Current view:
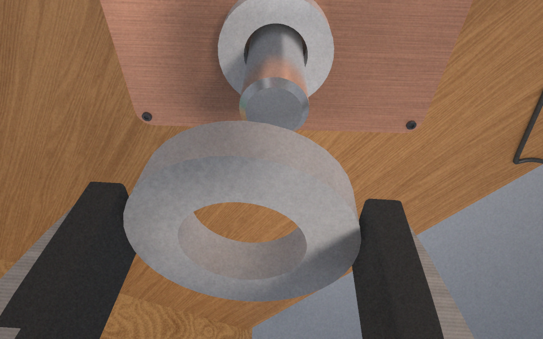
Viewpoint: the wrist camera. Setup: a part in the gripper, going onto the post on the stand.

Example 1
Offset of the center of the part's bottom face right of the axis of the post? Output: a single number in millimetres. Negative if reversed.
-4.7

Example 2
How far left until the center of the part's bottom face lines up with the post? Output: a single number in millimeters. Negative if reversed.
-4.7
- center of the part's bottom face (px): [248, 208]
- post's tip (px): [273, 113]
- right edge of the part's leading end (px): [351, 217]
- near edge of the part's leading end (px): [250, 120]
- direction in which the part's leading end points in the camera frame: [0.05, -0.67, 0.74]
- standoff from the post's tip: 36.1 mm
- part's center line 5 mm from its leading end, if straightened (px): [246, 227]
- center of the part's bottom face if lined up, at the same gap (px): [270, 209]
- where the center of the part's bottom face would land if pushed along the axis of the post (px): [257, 112]
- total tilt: 2 degrees
